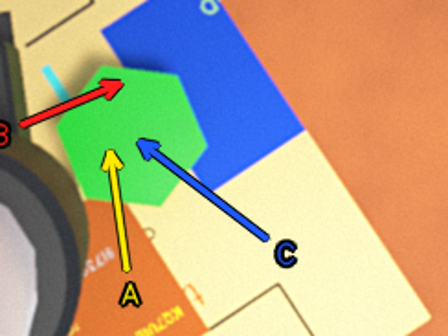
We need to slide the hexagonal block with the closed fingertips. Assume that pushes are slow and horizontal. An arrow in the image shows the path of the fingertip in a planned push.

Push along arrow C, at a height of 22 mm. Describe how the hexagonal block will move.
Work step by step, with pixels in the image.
The push goes from [265, 238] to [140, 142].
In the image, it goes mostly left.
The center of mass is at [131, 135].
The push's line passes through the center of mass.
Pushing left, through the center of mass, slides it with almost no turn.
Answer: It slides along with almost no turn.
